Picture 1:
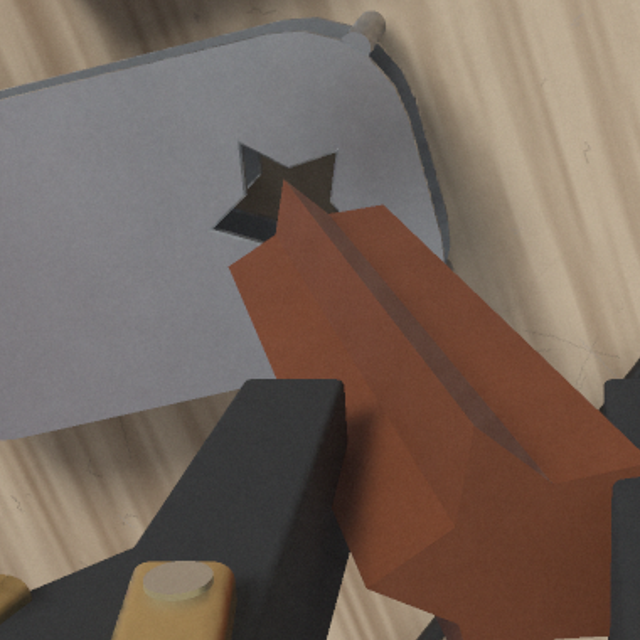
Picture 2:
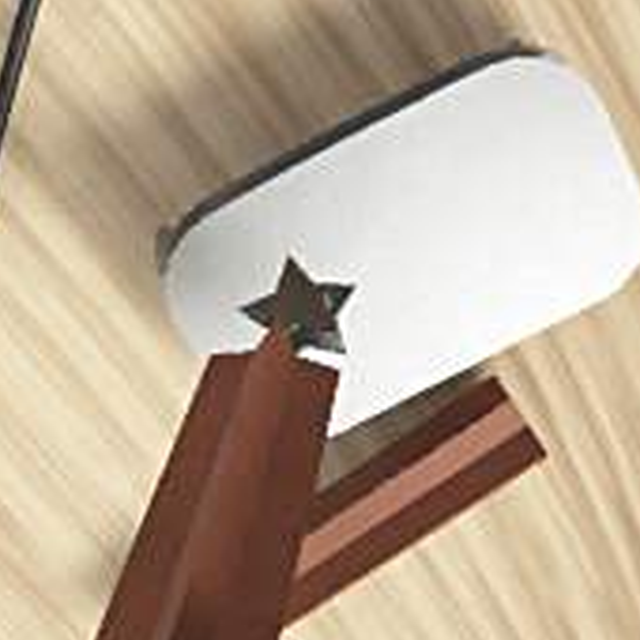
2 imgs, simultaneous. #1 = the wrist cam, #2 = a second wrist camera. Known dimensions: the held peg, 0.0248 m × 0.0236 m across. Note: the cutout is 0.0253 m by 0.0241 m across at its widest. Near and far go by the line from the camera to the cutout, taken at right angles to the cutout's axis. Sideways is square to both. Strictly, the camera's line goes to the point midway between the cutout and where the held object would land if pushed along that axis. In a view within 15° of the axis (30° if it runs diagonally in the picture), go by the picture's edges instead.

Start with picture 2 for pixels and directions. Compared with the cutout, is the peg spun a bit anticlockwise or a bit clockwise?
clockwise

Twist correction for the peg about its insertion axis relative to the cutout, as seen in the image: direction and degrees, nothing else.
counterclockwise 13°

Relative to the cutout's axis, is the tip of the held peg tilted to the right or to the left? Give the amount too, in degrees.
Right, 17 deg

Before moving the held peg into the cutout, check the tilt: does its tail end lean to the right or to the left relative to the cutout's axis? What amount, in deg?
Left, 17 deg

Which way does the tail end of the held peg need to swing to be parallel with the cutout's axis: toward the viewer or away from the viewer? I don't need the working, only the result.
Toward

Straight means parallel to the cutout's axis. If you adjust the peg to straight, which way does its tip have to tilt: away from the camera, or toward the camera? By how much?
Away from the camera, 4 degrees
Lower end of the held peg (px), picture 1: (316,259)
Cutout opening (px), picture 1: (287,212)
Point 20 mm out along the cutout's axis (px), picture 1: (266,246)
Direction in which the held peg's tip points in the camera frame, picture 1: [-0.29, -0.31, 0.91]
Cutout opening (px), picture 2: (300,314)
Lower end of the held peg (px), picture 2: (275,379)
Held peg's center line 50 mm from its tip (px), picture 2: (223,544)
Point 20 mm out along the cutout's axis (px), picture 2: (314,348)
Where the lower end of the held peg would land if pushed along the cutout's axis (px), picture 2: (260,328)
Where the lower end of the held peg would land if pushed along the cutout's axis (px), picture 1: (341,209)

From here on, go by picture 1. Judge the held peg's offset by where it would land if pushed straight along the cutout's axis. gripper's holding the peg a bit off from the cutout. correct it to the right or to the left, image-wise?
to the left
